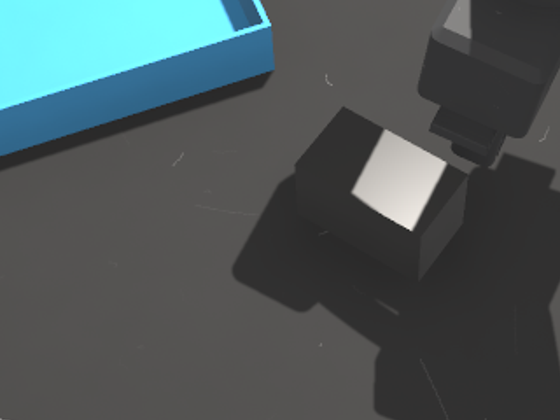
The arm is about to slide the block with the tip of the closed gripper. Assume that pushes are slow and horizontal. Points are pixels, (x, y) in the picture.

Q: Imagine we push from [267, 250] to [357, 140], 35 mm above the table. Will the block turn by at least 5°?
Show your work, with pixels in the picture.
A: In the picture, it goes mostly up.
The center of mass is at [380, 194]. Projected to the push's height, it's at [380, 175].
The push's line passes left of the center of mass.
Pushing up, left of the center of mass, turns it clockwise.
Answer: Yes.
